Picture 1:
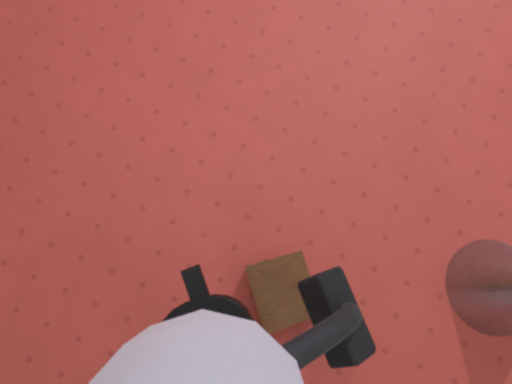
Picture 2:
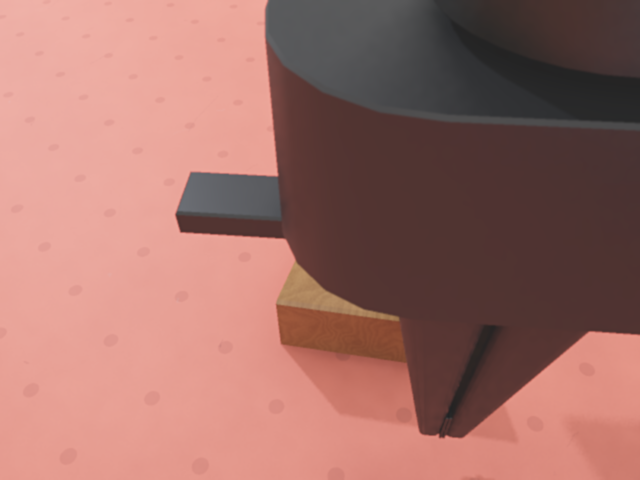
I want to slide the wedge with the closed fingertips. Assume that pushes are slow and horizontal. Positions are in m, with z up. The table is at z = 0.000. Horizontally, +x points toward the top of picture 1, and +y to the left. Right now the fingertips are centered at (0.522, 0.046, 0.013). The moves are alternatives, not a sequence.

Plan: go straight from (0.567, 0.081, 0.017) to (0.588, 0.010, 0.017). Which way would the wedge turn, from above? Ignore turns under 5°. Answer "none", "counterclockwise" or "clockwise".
clockwise

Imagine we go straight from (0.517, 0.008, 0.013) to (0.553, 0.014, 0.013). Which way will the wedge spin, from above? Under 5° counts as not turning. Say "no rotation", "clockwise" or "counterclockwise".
clockwise

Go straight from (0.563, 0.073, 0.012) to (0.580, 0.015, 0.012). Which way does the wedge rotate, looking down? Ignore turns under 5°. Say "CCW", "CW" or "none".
CW

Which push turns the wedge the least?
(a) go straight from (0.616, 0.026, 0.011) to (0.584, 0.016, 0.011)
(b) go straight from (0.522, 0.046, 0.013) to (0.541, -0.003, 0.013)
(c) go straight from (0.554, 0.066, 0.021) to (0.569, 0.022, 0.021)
(a)
